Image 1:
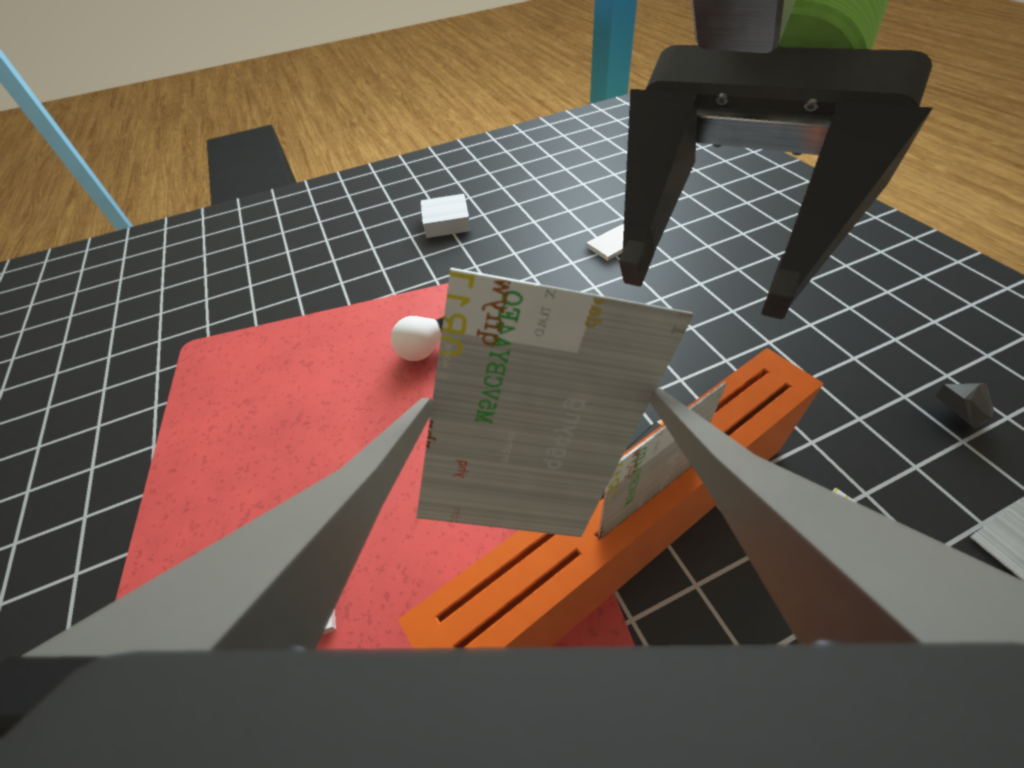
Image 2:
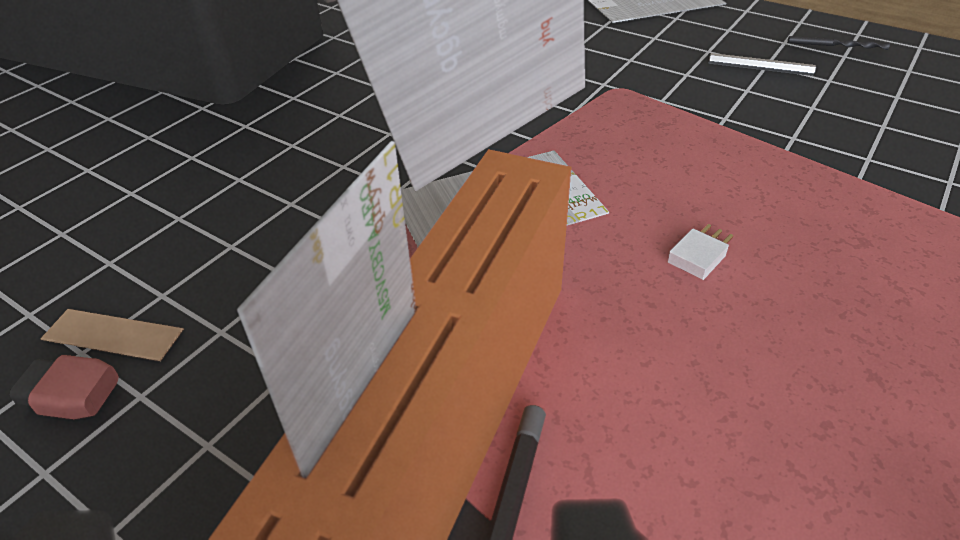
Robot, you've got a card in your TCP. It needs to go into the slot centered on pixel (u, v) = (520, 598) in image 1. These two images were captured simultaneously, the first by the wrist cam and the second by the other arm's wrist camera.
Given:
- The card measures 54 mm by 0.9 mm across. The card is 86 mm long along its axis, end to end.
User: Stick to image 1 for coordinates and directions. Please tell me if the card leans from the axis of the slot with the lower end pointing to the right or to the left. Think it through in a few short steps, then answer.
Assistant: Lower end at [500, 527]
50 mm back along its center line: [536, 414]
If it were straight, that would be at [482, 442]
The difference has a component of 60.3 px to the right
At about 3.97 px/mm, that's 60.3 / 3.97 = 15.2 mm
Its rear end leans asin(15.2 / 50) = 18° that way, so its lower end points to the left
=> Left
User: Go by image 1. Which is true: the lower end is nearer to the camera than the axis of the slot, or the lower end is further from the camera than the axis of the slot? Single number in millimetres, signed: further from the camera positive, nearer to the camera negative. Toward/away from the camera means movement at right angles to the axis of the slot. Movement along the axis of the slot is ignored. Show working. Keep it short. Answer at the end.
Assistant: Image 1: lower end at [500, 527], slot at [520, 598]
Image 2: lower end at [501, 137], slot at [469, 222]
Let g be the gap along the axis, d the offset away from image 1's camera, and s the offset to the right in image 1
s ≈ -1.8 mm
In image 1 it looks 21.7 mm out along the axis: 0.28 g + 0.96 d + 0.02 s = 21.7
In image 2 it looks 21.8 mm out along the axis: 0.78 g - 0.48 d - 0.41 s = 21.8
Solving: g = 34.7 mm, d = 12.5 mm
=> 12.5
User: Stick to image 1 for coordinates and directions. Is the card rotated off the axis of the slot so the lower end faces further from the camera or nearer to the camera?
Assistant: Nearer
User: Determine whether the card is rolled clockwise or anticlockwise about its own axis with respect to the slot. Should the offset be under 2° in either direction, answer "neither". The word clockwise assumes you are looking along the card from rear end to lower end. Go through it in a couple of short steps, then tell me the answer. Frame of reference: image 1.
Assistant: Across its lower end, its midline runs from [420, 518] to [576, 536]
Matched to the slot, that would run from [430, 563] to [558, 497]
So it's rolled about 36° clockwise
=> Clockwise
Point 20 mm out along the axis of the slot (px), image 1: [516, 579]
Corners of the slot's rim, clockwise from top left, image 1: [454, 646], [576, 550], [579, 554], [457, 651]
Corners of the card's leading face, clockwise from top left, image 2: [418, 186], [578, 88], [580, 90], [420, 189]
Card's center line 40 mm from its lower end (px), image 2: [478, 16]
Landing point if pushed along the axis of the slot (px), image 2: [501, 238]
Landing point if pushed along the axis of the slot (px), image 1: [508, 565]
